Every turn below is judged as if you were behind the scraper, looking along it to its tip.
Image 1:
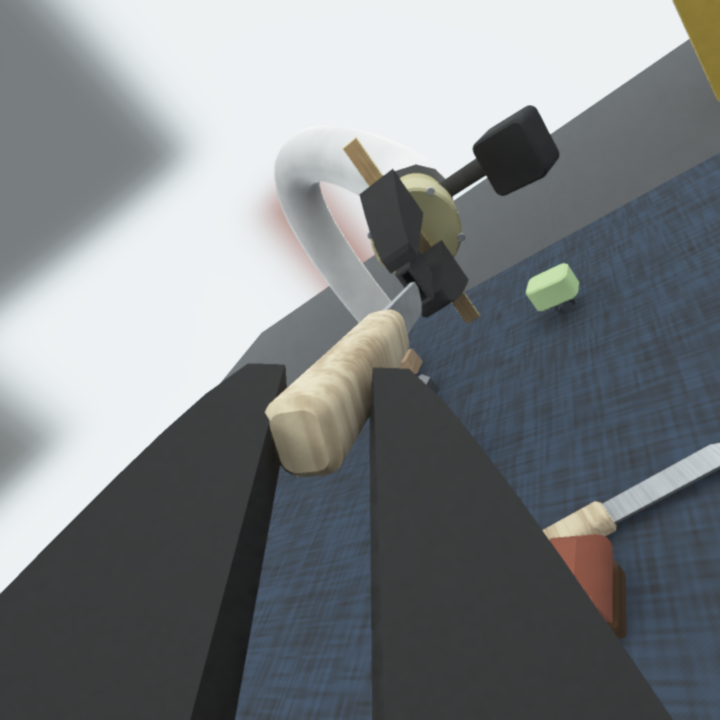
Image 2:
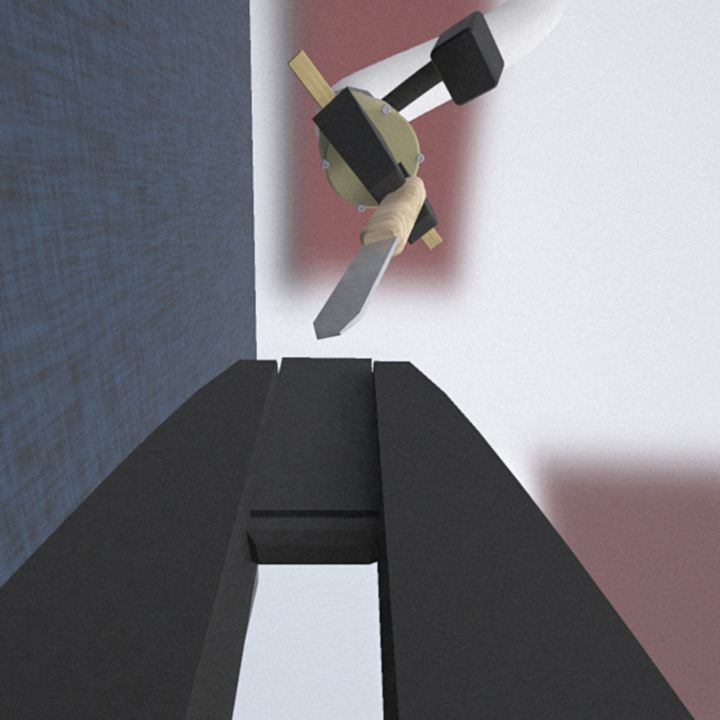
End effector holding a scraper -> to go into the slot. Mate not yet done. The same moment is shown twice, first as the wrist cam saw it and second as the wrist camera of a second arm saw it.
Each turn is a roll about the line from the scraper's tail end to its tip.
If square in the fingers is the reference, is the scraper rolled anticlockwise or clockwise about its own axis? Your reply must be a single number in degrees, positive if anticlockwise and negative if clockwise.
17
